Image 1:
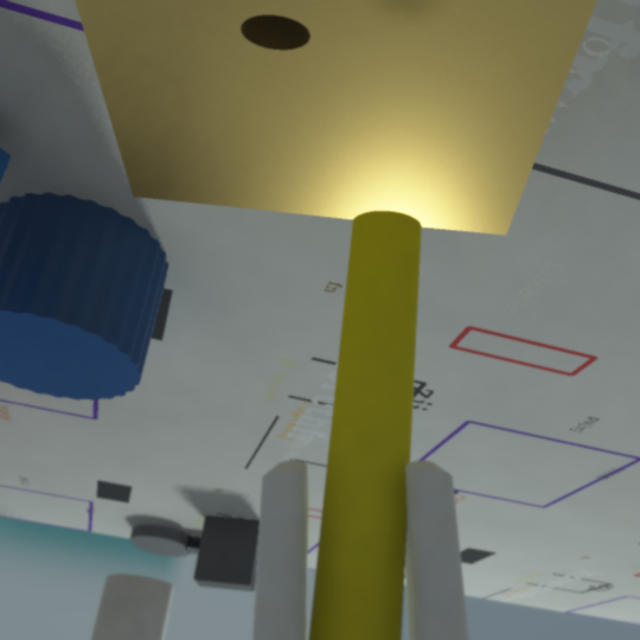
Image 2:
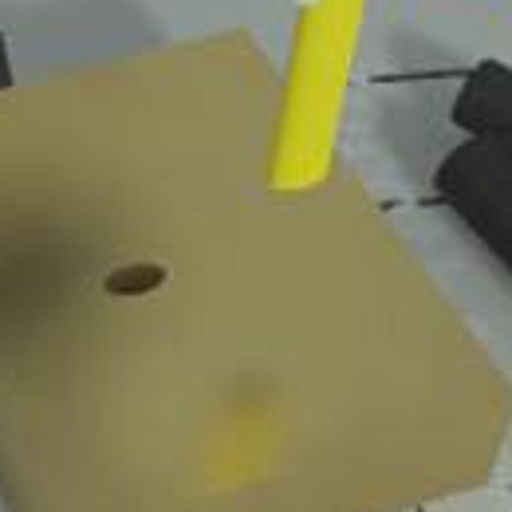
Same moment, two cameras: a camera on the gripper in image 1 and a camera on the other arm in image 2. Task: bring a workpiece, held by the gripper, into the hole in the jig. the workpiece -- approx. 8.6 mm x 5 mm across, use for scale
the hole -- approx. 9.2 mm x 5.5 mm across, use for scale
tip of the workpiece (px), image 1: (387, 219)
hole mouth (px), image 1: (275, 32)
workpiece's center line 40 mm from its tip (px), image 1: (362, 540)
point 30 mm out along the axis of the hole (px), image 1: (237, 215)
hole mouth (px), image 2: (135, 279)
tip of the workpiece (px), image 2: (295, 177)
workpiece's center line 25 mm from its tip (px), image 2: (326, 26)
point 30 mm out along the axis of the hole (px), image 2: (154, 118)
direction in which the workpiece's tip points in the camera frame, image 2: [0.00, 0.63, 0.78]
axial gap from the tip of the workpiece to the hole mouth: 22 mm
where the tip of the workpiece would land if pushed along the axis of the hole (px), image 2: (273, 291)
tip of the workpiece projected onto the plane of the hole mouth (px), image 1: (397, 96)
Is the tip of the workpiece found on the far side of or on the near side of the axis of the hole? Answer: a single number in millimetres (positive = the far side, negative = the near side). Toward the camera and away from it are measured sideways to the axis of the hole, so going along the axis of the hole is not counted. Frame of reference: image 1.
+8
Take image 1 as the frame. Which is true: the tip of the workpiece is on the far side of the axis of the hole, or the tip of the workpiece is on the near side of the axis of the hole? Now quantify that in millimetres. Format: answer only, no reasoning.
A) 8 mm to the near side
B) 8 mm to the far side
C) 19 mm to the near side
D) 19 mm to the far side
B
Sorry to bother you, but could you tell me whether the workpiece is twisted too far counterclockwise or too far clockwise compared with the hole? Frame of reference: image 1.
Counterclockwise
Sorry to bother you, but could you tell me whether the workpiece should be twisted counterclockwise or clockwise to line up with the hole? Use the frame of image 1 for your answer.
Clockwise
